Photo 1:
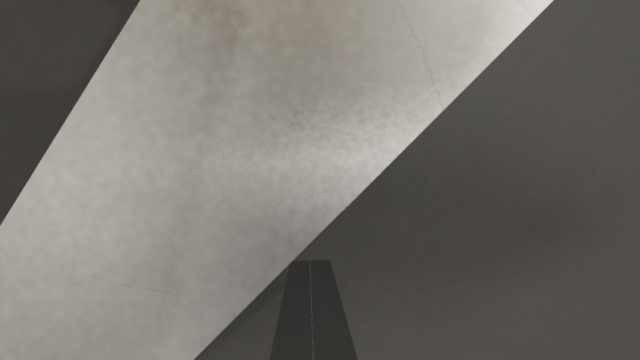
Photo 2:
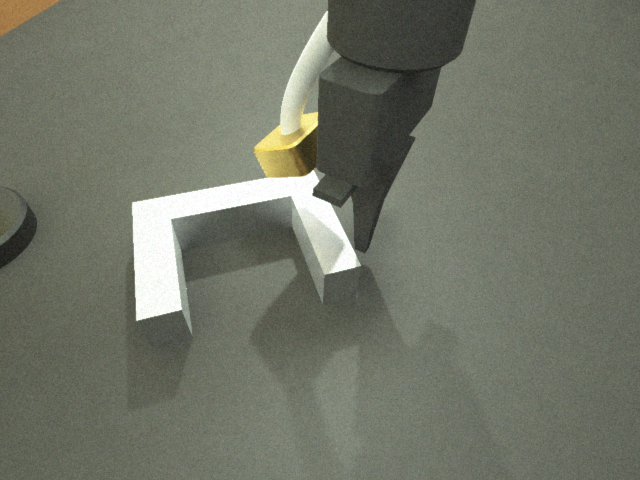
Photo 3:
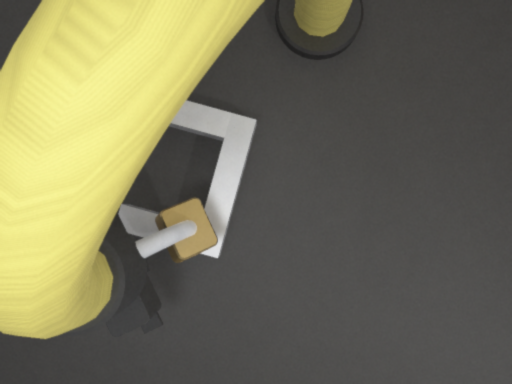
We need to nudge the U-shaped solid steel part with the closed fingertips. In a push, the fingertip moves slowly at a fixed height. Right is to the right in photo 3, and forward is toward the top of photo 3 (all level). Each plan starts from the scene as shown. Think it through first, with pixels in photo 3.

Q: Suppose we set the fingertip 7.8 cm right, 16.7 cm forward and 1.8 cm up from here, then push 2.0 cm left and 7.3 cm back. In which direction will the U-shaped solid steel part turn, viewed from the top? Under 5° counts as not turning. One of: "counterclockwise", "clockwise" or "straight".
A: Center of mass: (199, 178)
Path: (221, 85) to (201, 158)
Looking along the push, its line passes 0.2 cm right of the center of mass.
That leaves almost no lever to turn it.
Answer: straight

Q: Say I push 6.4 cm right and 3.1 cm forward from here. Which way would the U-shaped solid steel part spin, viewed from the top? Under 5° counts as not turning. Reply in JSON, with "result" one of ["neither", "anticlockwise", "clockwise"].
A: Center of mass: (199, 178)
Path: (146, 252) to (208, 221)
Looking along the push, its line passes 4.3 cm right of the center of mass.
Pushing on the right turns it counterclockwise.
Answer: {"result": "anticlockwise"}
